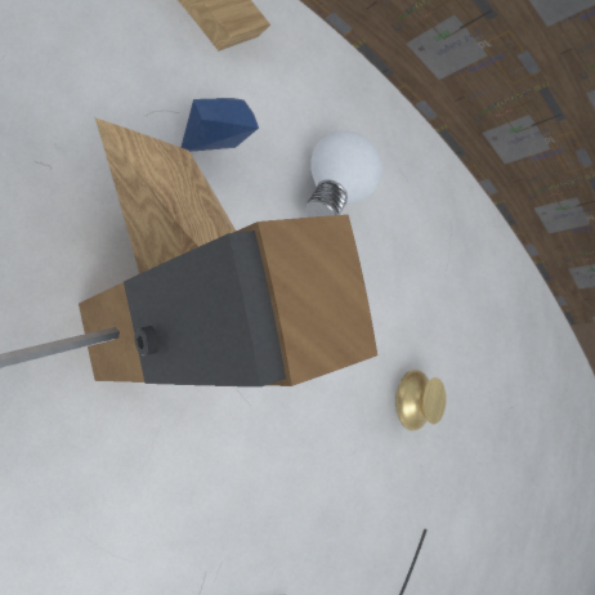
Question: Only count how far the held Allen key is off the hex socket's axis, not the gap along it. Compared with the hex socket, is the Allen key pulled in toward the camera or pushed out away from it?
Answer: Pushed out
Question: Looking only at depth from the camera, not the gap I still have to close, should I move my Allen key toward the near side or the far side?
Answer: Toward the near side.
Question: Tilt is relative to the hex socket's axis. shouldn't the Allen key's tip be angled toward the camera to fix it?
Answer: yes
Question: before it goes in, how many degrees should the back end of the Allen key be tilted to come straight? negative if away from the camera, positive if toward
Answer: -21°
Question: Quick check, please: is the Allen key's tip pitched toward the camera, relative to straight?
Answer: No
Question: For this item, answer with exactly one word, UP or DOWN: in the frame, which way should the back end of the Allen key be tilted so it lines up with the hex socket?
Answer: UP
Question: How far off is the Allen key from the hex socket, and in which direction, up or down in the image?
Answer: 4 mm up
